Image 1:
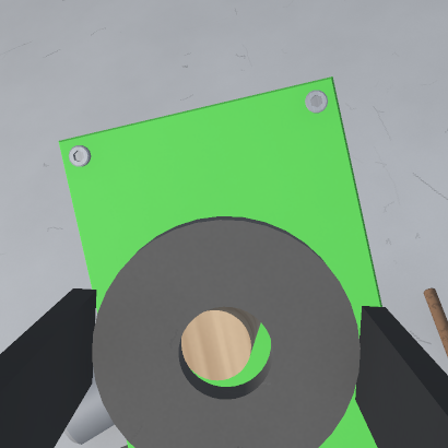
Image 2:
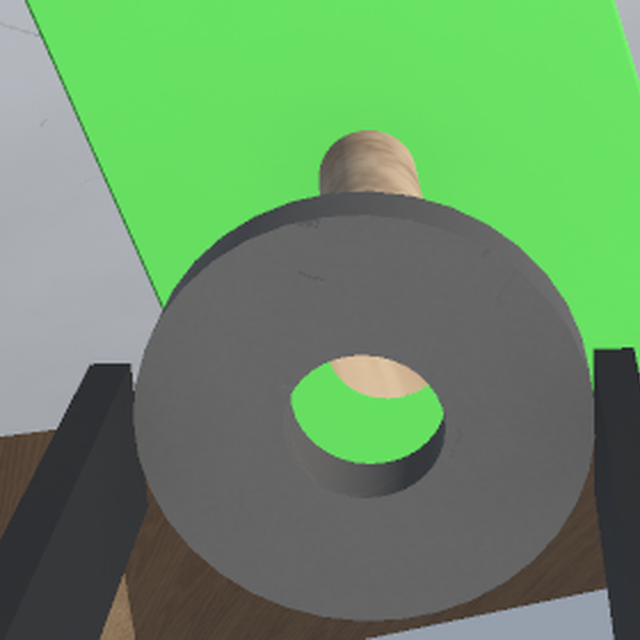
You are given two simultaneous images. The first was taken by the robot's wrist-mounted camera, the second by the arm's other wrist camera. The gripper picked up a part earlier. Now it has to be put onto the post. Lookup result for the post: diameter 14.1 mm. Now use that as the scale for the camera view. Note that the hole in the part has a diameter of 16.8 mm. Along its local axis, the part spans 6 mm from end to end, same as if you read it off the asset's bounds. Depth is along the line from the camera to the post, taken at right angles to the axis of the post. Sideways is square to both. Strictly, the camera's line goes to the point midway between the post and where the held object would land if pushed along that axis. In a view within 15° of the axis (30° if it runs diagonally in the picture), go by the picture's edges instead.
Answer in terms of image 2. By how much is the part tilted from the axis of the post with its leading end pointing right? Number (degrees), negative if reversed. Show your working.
Leading end at x=368, y=395
10 mm back along its center line: x=361, y=446
If it were straight, that would be at x=373, y=445
The difference has a component of 11.8 px left
At about 9.95 px/mm, that's 11.8 / 9.95 = 1.2 mm
Its tail end leans asin(1.2 / 10) = 7° that way, so its leading end points right
Final answer: 7

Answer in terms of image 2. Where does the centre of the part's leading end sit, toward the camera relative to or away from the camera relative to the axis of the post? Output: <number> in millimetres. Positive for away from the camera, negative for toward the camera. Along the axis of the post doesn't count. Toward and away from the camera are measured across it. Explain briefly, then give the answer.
Image 2: leading end at x=368, y=395, post at x=389, y=342
Image 1: leading end at x=226, y=342, post at x=215, y=345
Let g be the gap along the axis, d the offset away from image 2's camera, and s the offset to the right in image 2
s ≈ -2.9 mm
In image 2 it looks 5.3 mm out along the axis: 0.47 g + 0.89 d + 0.02 s = 5.3
In image 1 it looks -1.3 mm out along the axis: 0.31 g - 0.85 d + 0.42 s = -1.3
Solving: g = 6.6 mm, d = 2.5 mm
Final answer: 2.5

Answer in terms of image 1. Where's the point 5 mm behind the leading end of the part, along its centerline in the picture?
x=225, y=350

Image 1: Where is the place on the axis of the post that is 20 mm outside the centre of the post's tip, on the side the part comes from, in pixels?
x=198, y=379

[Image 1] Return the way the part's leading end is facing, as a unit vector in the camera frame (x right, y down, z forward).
[0.02, -0.06, 1.00]

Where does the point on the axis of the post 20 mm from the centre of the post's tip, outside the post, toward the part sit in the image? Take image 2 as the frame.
x=402, y=437

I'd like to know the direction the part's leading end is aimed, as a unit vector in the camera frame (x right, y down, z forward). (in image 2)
[0.01, -0.31, 0.95]

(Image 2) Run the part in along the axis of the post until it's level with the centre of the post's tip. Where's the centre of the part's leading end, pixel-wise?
x=365, y=365

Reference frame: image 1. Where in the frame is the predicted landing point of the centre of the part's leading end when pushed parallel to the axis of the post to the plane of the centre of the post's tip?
x=230, y=333

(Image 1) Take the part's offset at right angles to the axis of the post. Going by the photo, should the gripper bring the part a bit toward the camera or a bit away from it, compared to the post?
A bit away from the camera, 3.6 mm.

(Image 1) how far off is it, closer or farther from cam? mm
closer, 3.6 mm

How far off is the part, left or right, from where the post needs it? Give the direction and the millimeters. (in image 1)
1.6 mm right
